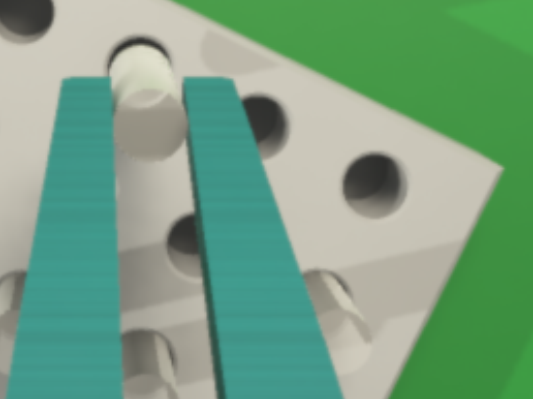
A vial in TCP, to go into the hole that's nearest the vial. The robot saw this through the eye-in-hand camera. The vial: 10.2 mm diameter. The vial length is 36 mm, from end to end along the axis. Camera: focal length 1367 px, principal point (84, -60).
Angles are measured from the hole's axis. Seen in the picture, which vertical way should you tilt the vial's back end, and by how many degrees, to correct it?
Up, 3.8°
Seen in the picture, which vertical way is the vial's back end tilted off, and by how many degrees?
Down, 3.8°
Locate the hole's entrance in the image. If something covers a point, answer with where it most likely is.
(140, 70)
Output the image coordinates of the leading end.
(140, 75)
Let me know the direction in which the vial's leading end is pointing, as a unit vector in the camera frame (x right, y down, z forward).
[0.00, -0.09, 1.00]
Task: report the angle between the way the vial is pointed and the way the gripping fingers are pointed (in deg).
19.5°
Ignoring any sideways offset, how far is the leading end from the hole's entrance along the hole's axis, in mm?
Unclear when looking along the axis: probably 0 to 21 mm. A look from the side would settle it.
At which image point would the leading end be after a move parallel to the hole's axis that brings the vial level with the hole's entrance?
(138, 69)
